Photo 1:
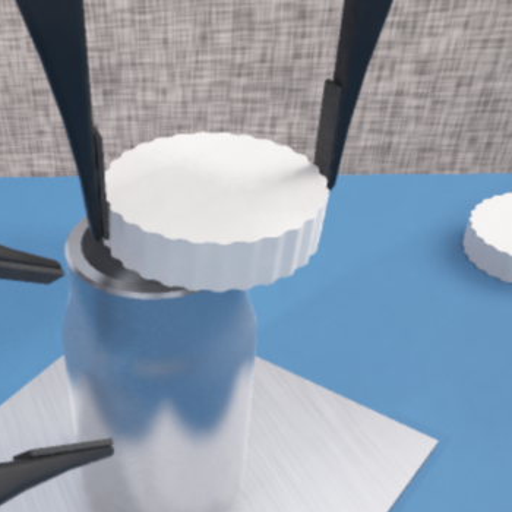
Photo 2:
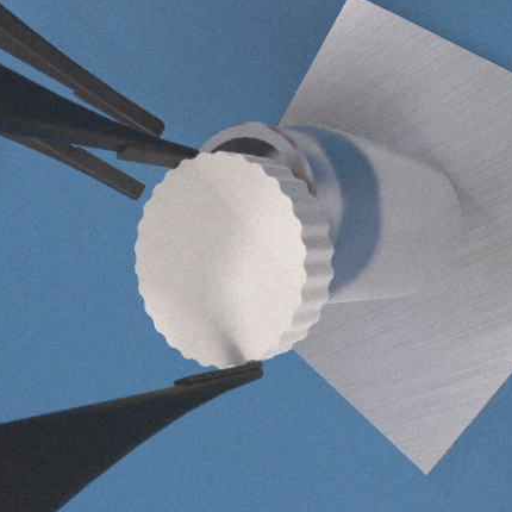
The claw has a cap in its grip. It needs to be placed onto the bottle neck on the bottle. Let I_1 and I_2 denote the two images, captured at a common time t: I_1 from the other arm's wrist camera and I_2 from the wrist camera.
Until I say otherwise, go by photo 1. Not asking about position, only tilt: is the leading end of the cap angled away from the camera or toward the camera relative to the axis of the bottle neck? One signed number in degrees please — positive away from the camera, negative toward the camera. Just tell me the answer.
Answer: -1.2

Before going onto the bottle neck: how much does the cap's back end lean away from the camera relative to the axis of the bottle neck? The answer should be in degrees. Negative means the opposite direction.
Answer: 1.2

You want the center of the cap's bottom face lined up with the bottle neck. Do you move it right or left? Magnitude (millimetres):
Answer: 13 mm left

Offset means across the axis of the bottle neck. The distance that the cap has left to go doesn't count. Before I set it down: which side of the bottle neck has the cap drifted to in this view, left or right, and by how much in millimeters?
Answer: Right, 13 millimeters

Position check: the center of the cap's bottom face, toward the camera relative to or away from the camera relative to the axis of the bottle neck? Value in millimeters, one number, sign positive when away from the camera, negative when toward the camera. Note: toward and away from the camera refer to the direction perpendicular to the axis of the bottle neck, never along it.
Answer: 2

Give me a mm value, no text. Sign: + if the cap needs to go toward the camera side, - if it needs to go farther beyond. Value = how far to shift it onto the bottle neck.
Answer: 2

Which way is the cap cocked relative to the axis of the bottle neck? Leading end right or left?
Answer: Left

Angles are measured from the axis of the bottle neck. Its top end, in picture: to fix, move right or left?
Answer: left
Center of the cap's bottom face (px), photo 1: (207, 227)
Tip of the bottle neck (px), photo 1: (155, 239)
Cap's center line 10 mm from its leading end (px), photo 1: (211, 190)
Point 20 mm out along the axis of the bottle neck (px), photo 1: (153, 164)
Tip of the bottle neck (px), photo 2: (238, 209)
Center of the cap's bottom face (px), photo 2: (241, 258)
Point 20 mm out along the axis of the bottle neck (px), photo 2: (186, 203)
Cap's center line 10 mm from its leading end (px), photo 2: (217, 260)
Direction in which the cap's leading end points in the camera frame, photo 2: [0.63, -0.05, 0.78]
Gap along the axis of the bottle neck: 2 mm
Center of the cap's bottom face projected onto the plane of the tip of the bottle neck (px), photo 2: (245, 258)
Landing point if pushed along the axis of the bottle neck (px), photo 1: (207, 233)

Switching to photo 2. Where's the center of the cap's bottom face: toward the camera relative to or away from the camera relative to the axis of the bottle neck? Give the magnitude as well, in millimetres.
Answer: 3 mm toward

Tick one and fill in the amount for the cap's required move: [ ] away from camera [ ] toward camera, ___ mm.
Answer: Away from camera, 3 mm
